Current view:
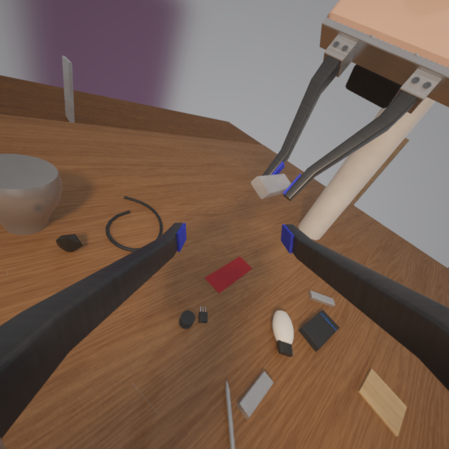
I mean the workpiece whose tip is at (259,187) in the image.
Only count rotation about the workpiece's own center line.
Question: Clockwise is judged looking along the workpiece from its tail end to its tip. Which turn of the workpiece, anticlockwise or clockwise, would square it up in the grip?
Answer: clockwise
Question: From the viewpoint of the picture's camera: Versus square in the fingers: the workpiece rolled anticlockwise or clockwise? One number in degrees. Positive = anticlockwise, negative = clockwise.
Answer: -18
